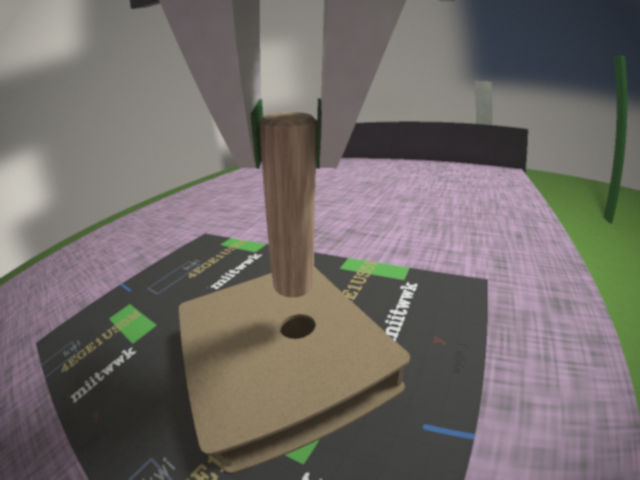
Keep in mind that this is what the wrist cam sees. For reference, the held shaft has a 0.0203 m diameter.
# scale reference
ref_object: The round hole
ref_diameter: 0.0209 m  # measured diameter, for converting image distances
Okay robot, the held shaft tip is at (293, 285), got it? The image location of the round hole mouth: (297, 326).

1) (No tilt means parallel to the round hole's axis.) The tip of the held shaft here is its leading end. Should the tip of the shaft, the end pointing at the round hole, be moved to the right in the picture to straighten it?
Yes

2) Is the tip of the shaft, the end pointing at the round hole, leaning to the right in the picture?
No

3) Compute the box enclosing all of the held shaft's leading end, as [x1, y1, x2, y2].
[276, 273, 310, 297]

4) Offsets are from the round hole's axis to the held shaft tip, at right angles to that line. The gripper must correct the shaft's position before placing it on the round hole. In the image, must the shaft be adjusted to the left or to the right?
To the left

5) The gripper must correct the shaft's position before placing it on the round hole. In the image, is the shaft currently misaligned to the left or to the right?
To the right

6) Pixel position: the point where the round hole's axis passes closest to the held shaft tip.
(288, 285)

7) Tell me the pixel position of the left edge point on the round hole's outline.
(279, 329)

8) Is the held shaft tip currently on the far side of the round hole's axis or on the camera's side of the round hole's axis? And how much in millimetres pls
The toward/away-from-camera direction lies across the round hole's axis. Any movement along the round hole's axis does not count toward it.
0.5 mm to the camera's side

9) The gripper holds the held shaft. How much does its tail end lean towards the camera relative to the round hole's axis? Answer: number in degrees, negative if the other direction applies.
+12

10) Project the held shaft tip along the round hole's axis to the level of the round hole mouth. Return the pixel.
(301, 325)

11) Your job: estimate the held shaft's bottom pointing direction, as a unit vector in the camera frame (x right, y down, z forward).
[-0.03, 0.81, 0.59]
